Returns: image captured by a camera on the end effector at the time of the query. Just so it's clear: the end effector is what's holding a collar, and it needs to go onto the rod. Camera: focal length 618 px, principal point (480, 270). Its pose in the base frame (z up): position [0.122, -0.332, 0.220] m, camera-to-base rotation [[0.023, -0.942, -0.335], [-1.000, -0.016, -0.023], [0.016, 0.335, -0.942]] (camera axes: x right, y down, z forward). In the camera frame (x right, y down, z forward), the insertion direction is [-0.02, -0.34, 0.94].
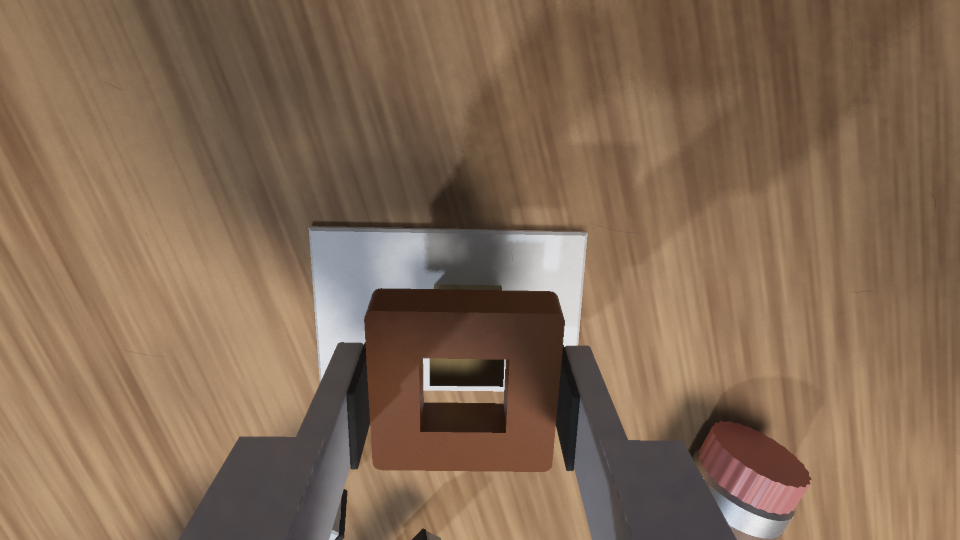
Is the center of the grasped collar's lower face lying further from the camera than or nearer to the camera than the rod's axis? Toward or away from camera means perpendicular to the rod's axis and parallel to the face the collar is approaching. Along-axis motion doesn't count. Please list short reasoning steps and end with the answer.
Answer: Leading end at (464, 368), rod at (467, 353)
Gap along the axis ≈ 12.2 mm
Pushed straight on, it lands at (464, 350)
Its miss has a component of 3.0 px nearer to the camera
Scale that way ≈ 2.82 px/mm
Offset = 3.0 / 2.82 = 1.1 mm
Final answer: nearer
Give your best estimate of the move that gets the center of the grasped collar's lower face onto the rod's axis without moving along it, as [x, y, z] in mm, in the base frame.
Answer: [-1.1, -0.8, 0.0]
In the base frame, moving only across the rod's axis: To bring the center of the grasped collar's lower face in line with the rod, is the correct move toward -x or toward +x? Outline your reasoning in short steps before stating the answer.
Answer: Move to the right ≈ 0.8 mm, along [0.00, -1.00, 0.00]
Move further from the camera ≈ 1.1 mm, along [-1.00, 0.00, 0.00]
x: 0.8 × 0.0 + 1.1 × -1.0 = -1.1 mm
Final answer: -x
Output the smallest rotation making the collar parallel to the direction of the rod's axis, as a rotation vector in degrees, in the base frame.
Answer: [0, 4, 0]
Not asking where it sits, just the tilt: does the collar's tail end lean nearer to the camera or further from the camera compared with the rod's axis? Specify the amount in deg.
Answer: 4 deg further
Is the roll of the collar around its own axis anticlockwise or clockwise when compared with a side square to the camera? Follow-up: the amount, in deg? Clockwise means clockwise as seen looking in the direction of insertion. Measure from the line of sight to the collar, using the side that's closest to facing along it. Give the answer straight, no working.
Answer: 0 deg
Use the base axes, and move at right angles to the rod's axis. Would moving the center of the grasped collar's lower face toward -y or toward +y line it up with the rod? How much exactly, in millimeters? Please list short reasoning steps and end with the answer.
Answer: Move to the right ≈ 0.8 mm, along [0.00, -1.00, 0.00]
Move further from the camera ≈ 1.1 mm, along [-1.00, 0.00, 0.00]
y: 0.8 × -1.0 + 1.1 × 0.0 = -0.8 mm
Final answer: 0.8 mm -y
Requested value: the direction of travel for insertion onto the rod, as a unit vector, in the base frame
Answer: [0.00, 0.00, -1.00]
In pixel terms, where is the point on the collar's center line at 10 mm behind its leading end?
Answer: (463, 388)
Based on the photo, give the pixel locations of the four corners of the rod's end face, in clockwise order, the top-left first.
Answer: (429, 318), (506, 319), (503, 386), (429, 385)
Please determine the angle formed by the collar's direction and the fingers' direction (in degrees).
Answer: 4
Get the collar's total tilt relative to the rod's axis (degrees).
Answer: 4
